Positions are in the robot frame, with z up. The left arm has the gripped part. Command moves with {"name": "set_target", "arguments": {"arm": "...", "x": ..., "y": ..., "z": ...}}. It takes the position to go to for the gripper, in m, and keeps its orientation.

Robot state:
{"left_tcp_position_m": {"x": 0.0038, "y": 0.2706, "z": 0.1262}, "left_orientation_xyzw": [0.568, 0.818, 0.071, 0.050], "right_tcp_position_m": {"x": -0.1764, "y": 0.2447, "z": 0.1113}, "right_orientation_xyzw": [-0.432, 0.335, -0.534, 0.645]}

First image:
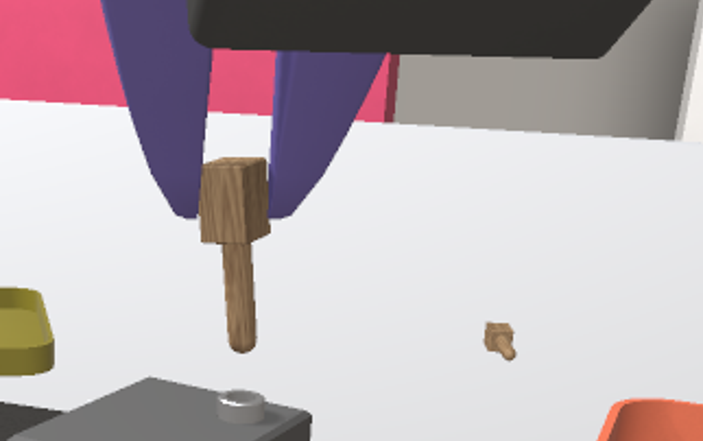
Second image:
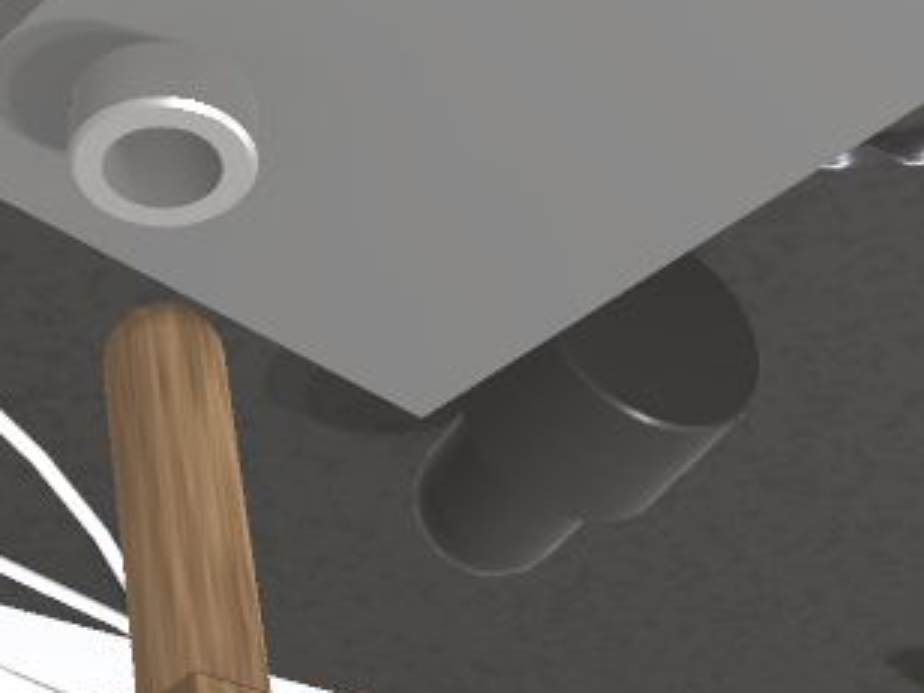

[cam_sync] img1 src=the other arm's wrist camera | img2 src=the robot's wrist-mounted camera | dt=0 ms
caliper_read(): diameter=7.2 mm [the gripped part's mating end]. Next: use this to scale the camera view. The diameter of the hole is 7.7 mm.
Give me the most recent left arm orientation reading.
[0.568, 0.818, 0.071, 0.050]
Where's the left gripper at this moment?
{"x": 0.0038, "y": 0.2706, "z": 0.1262}
